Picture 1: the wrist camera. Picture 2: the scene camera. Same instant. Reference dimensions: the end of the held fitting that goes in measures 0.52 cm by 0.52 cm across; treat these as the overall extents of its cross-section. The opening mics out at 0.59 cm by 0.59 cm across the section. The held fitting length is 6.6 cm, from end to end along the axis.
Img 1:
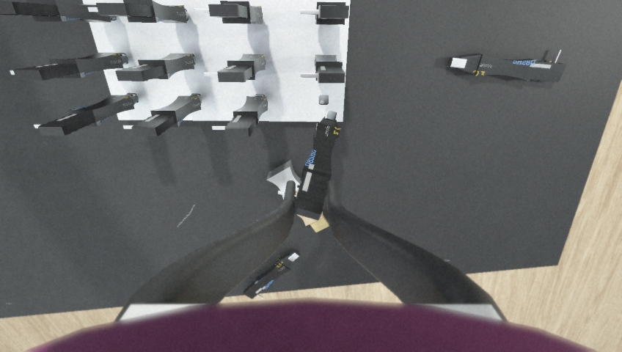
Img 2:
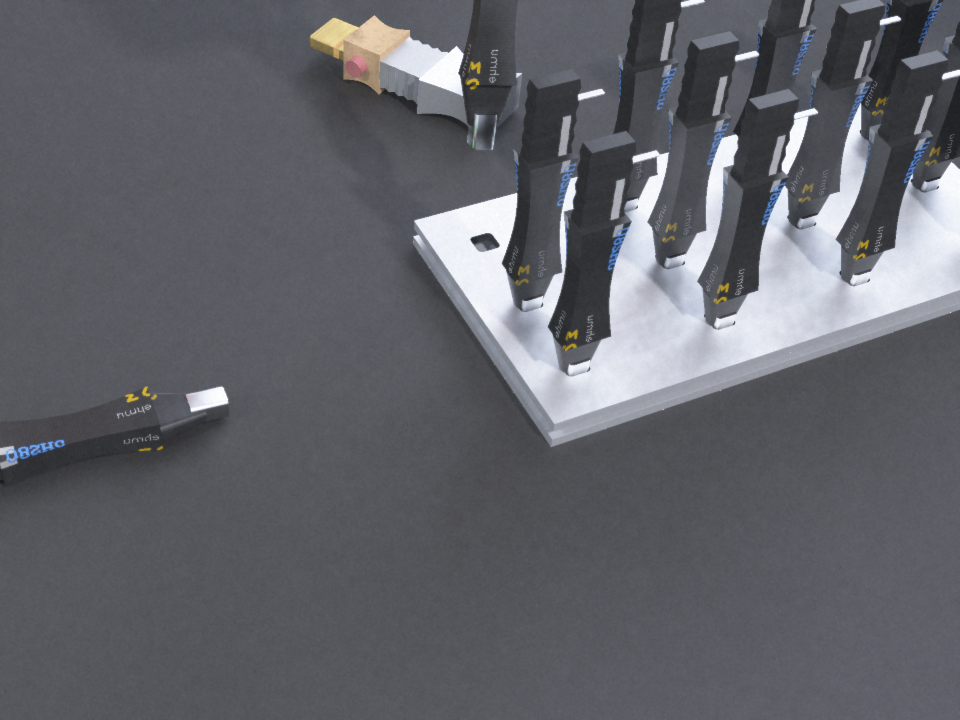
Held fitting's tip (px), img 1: (331, 115)
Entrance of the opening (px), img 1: (323, 99)
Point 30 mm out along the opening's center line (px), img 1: (325, 113)
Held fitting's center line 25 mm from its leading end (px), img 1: (323, 143)
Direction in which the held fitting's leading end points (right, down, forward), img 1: [0.18, -0.67, 0.72]
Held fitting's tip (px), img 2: (480, 145)
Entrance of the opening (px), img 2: (485, 242)
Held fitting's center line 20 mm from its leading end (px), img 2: (489, 58)
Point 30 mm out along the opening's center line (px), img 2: (494, 141)
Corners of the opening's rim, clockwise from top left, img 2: (468, 237), (490, 231), (501, 247), (479, 253)
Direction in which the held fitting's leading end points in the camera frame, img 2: [-0.10, 0.89, 0.45]
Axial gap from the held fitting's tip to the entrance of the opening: 28.6 mm
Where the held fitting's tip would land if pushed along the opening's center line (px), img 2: (472, 242)
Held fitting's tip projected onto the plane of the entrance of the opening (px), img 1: (328, 102)

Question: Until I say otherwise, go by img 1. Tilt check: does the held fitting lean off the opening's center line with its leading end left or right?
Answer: Right

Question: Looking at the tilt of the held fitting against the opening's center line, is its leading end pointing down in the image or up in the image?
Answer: Up

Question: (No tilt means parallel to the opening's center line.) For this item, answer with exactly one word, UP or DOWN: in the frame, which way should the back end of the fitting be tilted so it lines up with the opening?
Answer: UP

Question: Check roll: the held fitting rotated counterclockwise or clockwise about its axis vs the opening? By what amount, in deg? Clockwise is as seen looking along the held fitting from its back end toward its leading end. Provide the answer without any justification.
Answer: 13° clockwise

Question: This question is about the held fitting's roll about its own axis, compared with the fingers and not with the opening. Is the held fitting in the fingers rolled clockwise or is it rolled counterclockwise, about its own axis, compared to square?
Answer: Clockwise

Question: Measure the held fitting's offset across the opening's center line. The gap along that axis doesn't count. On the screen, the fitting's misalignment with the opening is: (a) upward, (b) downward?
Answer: (b) downward

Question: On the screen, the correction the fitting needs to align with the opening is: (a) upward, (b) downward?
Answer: (a) upward
